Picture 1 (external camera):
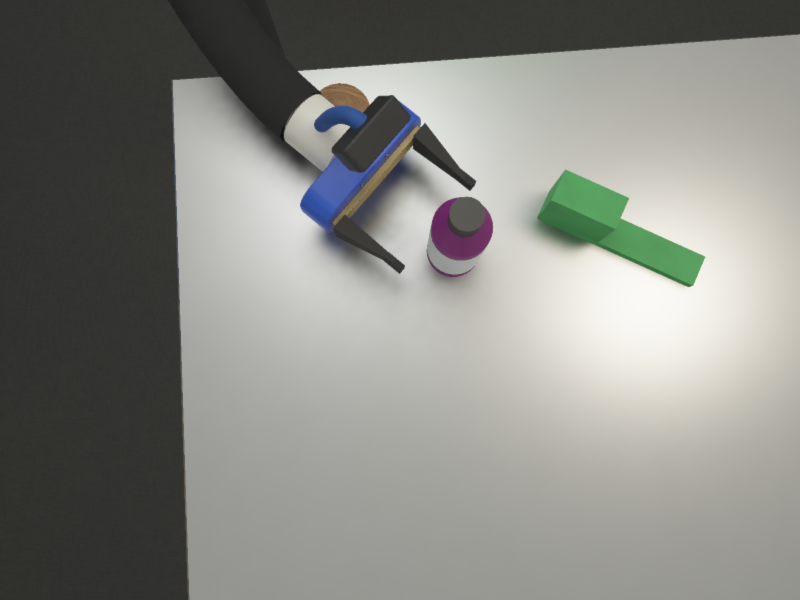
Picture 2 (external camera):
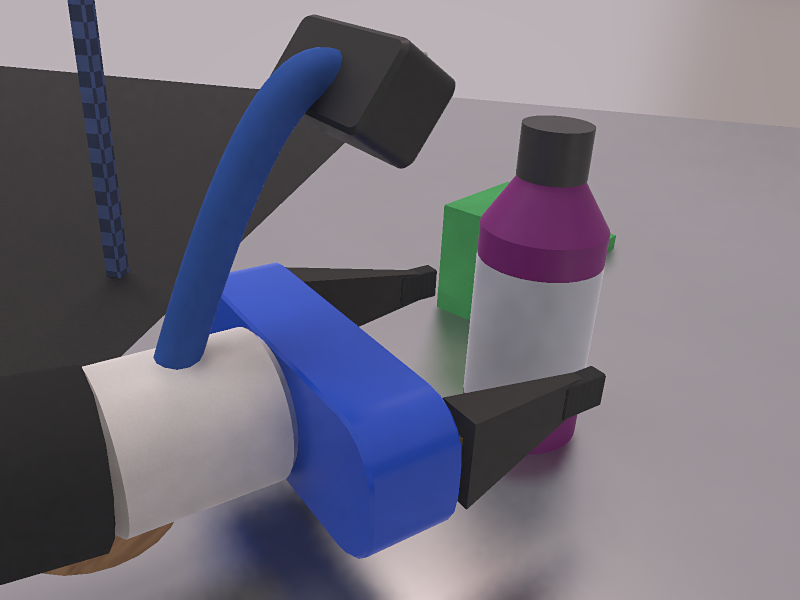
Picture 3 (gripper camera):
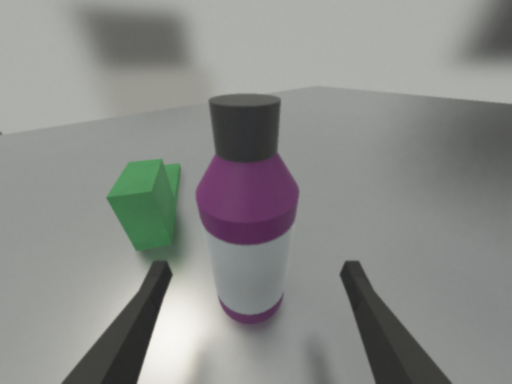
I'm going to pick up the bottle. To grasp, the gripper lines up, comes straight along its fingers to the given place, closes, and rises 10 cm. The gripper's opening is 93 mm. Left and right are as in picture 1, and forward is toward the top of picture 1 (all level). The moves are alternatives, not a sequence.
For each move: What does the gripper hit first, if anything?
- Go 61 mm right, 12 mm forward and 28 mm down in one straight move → The bottle
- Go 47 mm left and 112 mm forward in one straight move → Nothing
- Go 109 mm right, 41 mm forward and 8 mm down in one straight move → The bottle
